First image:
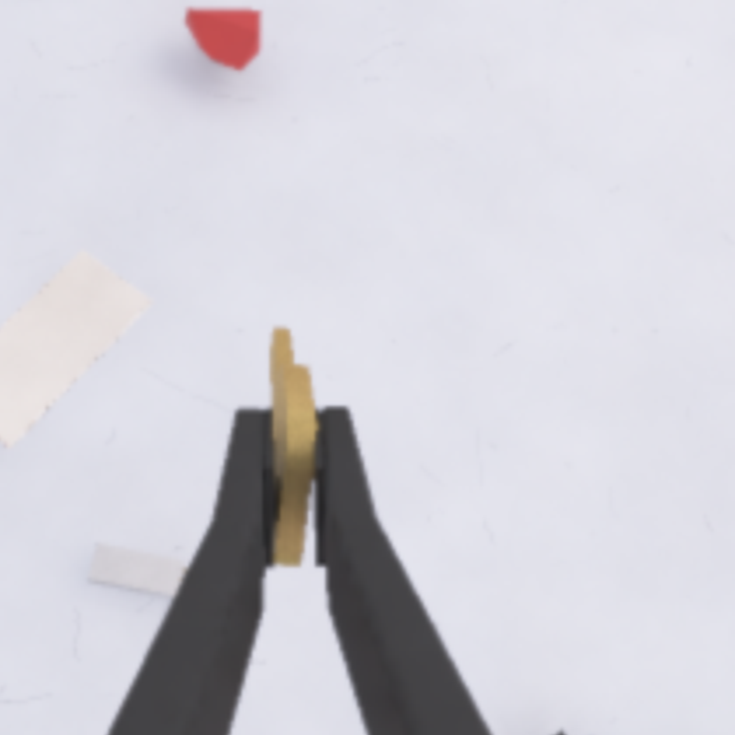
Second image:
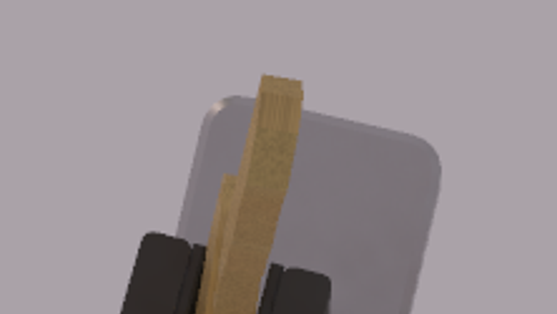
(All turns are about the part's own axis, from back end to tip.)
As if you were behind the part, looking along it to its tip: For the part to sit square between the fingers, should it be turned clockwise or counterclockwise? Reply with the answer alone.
Counterclockwise
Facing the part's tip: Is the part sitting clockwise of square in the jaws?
No
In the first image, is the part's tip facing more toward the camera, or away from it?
Away
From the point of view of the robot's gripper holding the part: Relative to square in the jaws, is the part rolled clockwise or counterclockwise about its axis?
Clockwise
